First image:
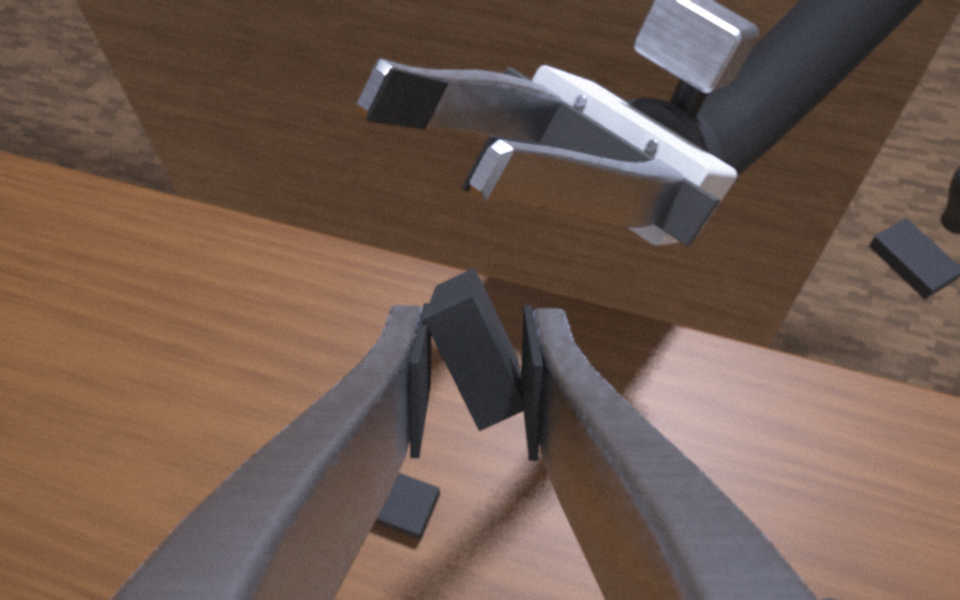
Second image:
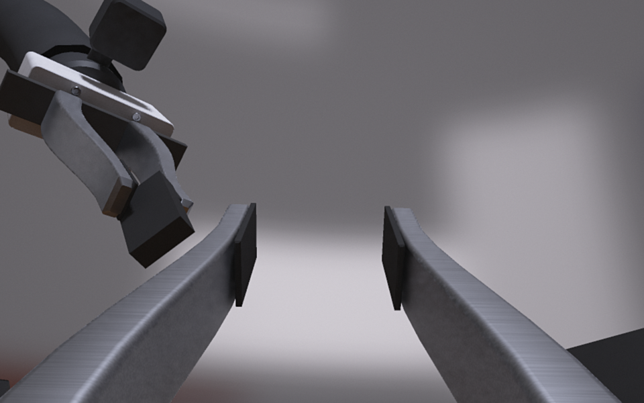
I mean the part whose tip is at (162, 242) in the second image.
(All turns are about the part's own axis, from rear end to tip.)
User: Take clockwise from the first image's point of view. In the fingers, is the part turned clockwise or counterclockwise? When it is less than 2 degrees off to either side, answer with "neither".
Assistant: Counterclockwise
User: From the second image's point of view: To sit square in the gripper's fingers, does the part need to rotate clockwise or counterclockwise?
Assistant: Counterclockwise
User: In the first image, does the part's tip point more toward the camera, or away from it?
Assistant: Away
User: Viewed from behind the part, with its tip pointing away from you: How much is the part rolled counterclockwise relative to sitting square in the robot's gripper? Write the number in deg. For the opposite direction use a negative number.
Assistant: 27
